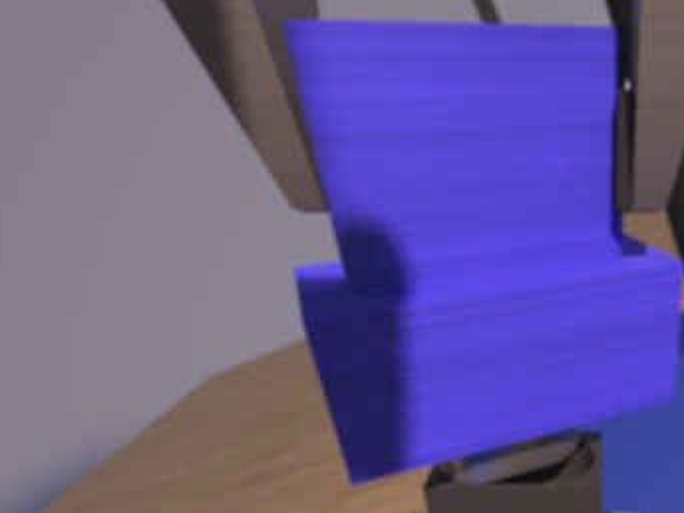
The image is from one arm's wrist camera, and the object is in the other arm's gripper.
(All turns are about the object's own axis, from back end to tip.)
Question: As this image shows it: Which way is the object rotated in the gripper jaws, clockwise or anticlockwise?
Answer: Anticlockwise
